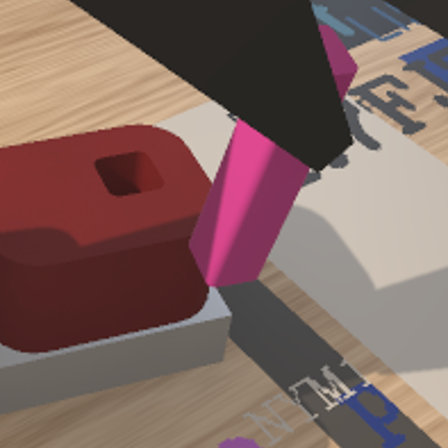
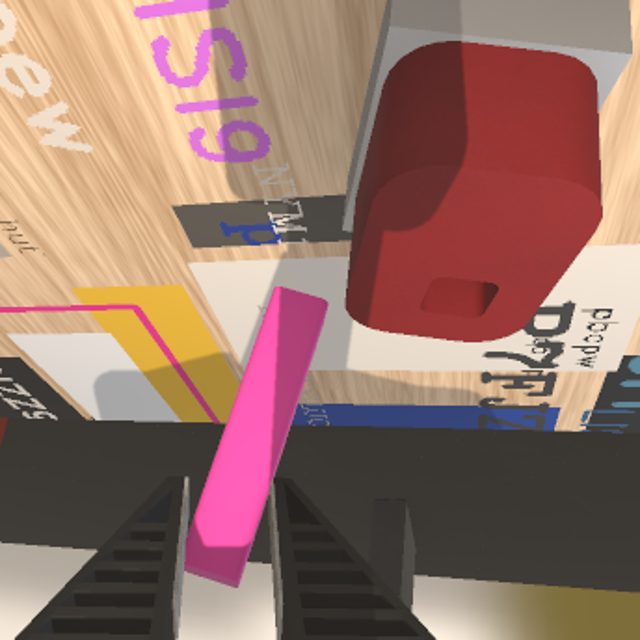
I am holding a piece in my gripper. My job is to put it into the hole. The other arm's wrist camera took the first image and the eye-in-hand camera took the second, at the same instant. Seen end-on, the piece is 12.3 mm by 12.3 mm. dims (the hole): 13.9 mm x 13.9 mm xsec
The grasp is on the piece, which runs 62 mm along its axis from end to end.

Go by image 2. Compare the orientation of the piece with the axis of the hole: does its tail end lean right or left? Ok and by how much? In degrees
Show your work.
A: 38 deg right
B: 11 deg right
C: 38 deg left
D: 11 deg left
Leading end at (299, 306)
50 mm back along its center line: (228, 516)
If it were straight, that would be at (272, 523)
The difference has a component of 45.5 px left
At about 4.94 px/mm, that's 45.5 / 4.94 = 9.2 mm
Its tail end leans asin(9.2 / 50) = 11° that way, so its leading end points right
Answer: D
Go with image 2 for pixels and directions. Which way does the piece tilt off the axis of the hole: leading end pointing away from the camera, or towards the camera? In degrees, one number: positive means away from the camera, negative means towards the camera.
-2
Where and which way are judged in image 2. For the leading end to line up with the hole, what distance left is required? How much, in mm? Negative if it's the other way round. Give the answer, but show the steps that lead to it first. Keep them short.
Leading end at (299, 306), hole at (458, 298)
Gap along the axis ≈ 1.5 mm
Pushed straight in, it lands at (300, 300)
Its miss has a component of 157.2 px left
Scale that way ≈ 4.69 px/mm
Offset = 157.2 / 4.69 = 33.5 mm
Answer: -33.5
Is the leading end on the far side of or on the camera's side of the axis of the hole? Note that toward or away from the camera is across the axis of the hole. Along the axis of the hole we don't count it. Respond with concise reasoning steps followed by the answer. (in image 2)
Image 2: leading end at (299, 306), hole at (458, 298)
Image 1: leading end at (223, 259), hole at (128, 173)
Let g be the gap along the axis, d the offset away from image 2's camera, and s the offset to the right in image 2
s ≈ -33.5 mm
In image 2 it looks 1.2 mm out along the axis: 0.84 g + 0.54 d + 0.06 s = 1.2
In image 1 it looks 21.8 mm across the axis (right is positive): 0.83 d - 0.56 s = 21.8
Solving: g = 1.5 mm, d = 3.7 mm
Answer: Far side
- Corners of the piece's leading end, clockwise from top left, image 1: (186, 240), (237, 232), (261, 279), (208, 288)
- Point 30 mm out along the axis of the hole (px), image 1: (140, 69)
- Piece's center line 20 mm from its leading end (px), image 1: (249, 201)
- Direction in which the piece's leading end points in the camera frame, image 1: [-0.14, 0.73, 0.67]
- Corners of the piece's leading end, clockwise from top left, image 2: (274, 284), (329, 300), (323, 326), (271, 311)
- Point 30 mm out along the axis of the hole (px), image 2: (452, 429)
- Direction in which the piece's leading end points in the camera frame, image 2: [0.31, -0.91, 0.28]
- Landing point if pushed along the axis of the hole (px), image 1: (222, 264)
